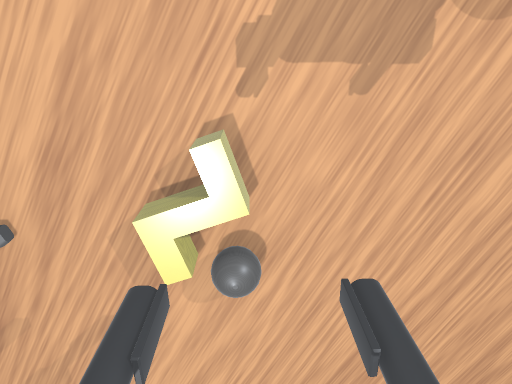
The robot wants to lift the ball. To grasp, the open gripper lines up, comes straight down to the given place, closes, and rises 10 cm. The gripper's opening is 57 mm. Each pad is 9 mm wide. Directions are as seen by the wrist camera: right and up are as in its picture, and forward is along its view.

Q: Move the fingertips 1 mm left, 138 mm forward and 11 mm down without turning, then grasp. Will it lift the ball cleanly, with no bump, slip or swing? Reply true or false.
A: false
